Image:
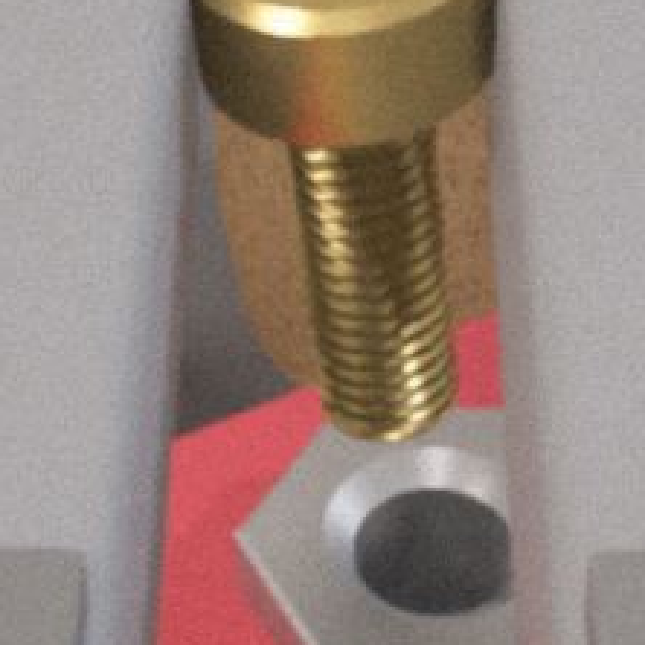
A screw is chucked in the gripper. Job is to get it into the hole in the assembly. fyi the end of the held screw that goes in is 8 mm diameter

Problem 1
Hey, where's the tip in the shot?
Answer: [388, 394]

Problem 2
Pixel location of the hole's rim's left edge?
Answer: [352, 528]

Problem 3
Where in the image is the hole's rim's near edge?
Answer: [433, 597]

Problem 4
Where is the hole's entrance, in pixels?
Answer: [435, 531]

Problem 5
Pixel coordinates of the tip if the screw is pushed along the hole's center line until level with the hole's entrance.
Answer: [386, 490]

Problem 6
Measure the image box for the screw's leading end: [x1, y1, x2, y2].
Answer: [320, 346, 456, 444]

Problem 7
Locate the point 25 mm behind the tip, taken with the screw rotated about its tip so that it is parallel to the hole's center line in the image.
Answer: [396, 42]

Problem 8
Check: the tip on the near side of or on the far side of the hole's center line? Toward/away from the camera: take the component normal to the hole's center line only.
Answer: Far side

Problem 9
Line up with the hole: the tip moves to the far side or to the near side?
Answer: Near side

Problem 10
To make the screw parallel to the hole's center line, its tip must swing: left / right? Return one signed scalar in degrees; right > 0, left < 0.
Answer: -6

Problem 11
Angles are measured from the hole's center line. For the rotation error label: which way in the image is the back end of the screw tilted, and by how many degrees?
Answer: Left, 6°

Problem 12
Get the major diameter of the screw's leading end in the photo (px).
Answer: 137 px

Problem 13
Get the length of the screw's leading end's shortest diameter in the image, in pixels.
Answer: 97 px

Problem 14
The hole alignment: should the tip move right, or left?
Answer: Right

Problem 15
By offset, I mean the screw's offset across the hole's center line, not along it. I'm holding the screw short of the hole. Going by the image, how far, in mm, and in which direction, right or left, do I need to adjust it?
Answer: 2.8 mm, right

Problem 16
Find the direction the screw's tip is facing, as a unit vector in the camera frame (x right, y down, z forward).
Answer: [0.08, 0.81, 0.58]

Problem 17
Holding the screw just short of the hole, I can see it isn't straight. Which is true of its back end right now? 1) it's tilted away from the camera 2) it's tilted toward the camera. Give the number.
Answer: 1

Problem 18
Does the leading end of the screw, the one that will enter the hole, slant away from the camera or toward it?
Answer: toward

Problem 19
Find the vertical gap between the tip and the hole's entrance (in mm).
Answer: 7.9 mm
